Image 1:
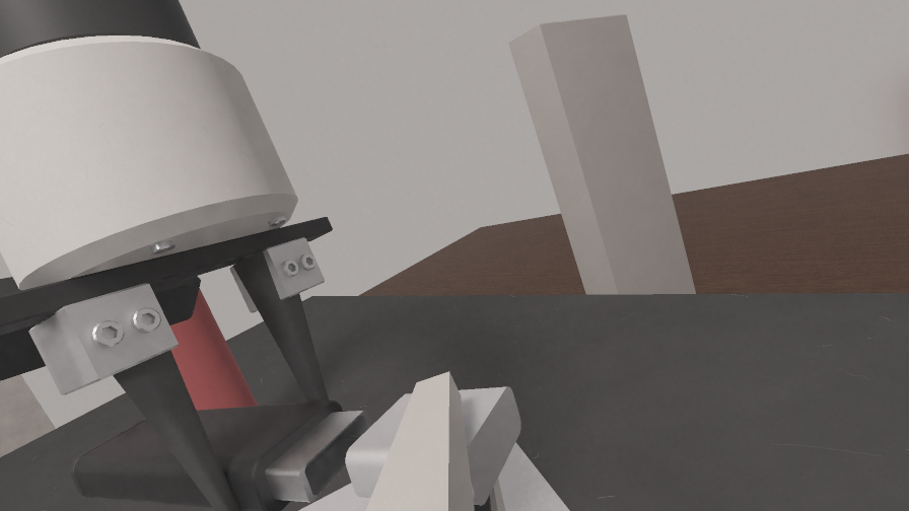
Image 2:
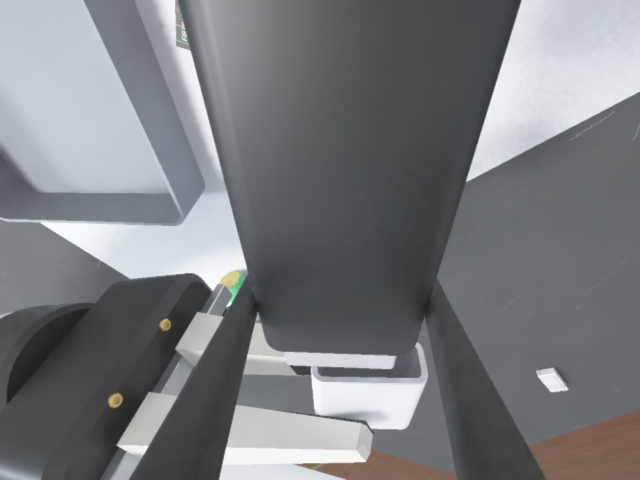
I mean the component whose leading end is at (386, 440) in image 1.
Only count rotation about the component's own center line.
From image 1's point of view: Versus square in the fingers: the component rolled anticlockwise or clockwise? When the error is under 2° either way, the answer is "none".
Clockwise
